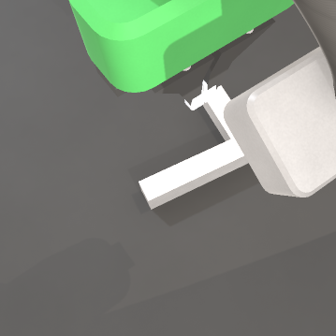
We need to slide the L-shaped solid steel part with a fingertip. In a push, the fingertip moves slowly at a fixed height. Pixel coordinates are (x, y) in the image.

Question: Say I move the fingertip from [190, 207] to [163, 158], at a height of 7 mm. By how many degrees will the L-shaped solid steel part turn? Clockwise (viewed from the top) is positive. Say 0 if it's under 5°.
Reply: 34
